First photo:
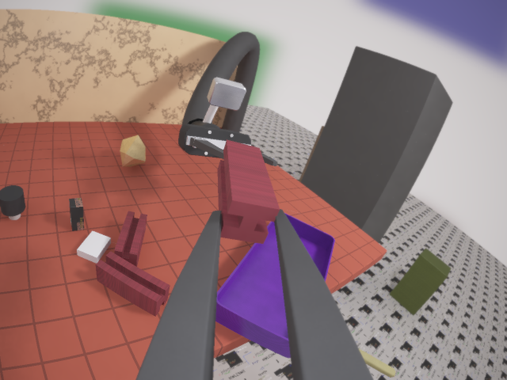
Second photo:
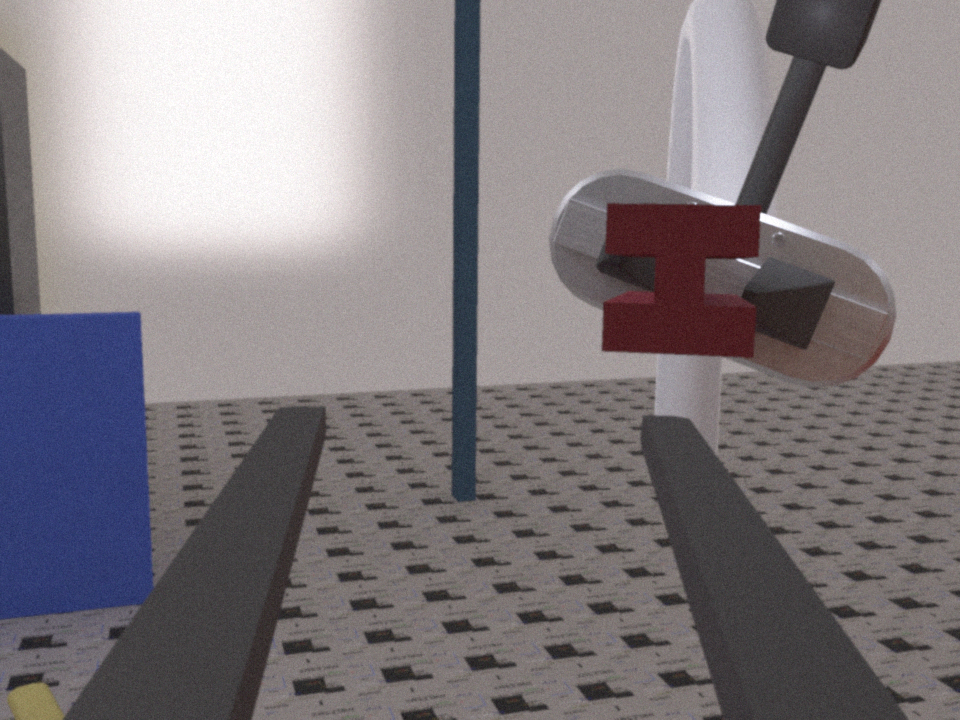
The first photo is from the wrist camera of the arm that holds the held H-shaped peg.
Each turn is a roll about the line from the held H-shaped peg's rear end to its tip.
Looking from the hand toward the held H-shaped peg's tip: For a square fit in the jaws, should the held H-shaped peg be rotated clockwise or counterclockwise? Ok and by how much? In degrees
counterclockwise, 19°

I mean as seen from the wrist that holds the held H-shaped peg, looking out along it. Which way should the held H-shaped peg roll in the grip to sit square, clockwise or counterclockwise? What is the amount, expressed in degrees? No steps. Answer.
counterclockwise, 19°

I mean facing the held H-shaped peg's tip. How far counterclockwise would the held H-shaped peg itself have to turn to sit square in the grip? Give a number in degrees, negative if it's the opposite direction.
-19
